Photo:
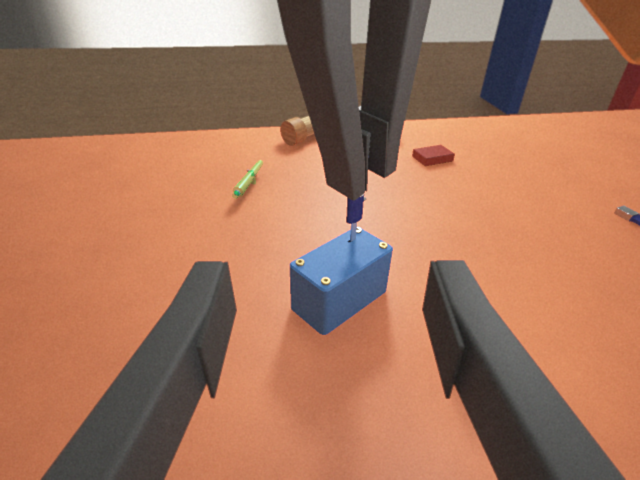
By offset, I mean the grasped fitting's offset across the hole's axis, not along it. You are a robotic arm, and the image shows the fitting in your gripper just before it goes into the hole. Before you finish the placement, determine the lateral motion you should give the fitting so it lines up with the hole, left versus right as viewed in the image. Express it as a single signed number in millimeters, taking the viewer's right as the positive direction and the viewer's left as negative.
-1.3 mm
